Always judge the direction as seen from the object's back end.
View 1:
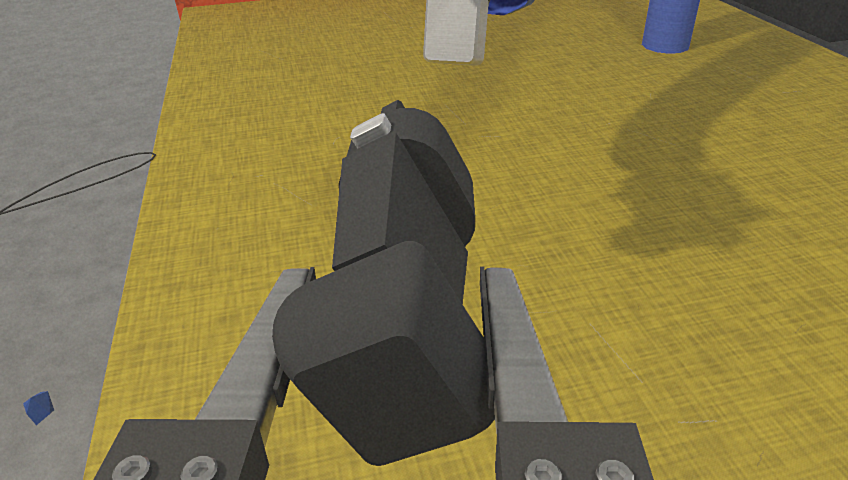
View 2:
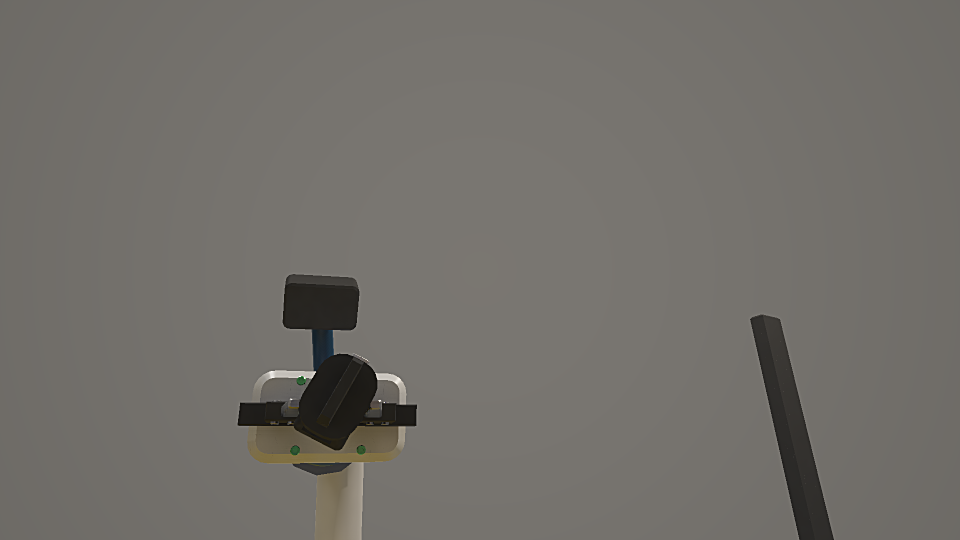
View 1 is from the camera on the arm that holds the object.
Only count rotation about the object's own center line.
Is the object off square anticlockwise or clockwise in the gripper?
anticlockwise
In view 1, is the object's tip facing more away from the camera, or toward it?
away
